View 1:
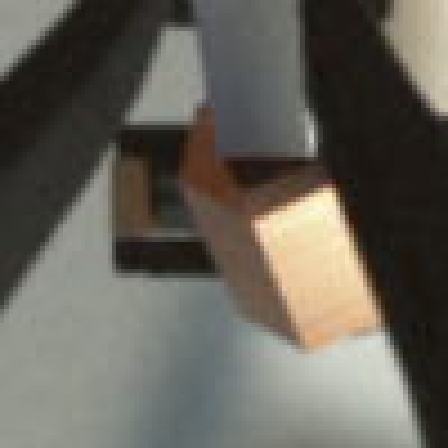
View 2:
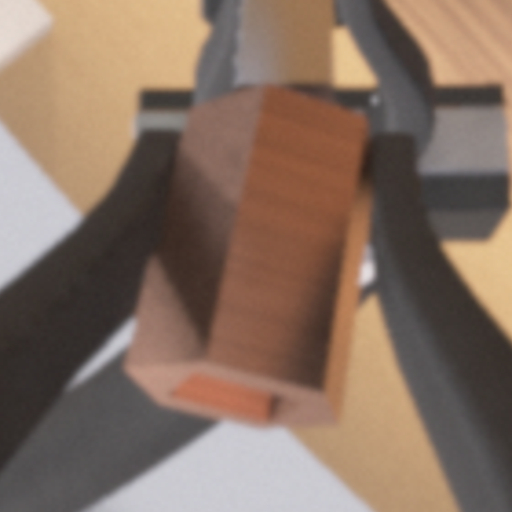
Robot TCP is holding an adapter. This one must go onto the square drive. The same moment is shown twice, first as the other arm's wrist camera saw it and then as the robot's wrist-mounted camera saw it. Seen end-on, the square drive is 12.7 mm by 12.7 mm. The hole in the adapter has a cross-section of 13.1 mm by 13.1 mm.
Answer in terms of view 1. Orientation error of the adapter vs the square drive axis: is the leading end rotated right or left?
left

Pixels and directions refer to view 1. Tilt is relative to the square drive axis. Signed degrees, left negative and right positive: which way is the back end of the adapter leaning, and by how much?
+8°

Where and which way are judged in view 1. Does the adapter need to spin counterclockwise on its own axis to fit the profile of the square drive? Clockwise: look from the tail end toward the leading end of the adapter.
yes

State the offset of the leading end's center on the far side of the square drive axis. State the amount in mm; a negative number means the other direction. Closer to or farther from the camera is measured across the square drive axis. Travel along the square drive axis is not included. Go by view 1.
0.0
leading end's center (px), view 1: [269, 139]
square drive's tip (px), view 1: [267, 118]
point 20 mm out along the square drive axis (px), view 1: [276, 207]
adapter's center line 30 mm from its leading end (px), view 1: [312, 261]
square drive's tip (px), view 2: [286, 110]
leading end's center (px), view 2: [285, 138]
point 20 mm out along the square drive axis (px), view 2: [282, 247]
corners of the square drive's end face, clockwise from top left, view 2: [233, 84], [333, 82], [335, 135], [243, 137]
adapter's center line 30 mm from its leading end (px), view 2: [242, 356]
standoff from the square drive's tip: 4.4 mm
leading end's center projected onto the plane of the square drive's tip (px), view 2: [286, 110]
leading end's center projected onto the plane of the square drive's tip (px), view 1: [267, 118]

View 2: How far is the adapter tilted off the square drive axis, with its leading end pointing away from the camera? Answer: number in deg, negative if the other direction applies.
-1
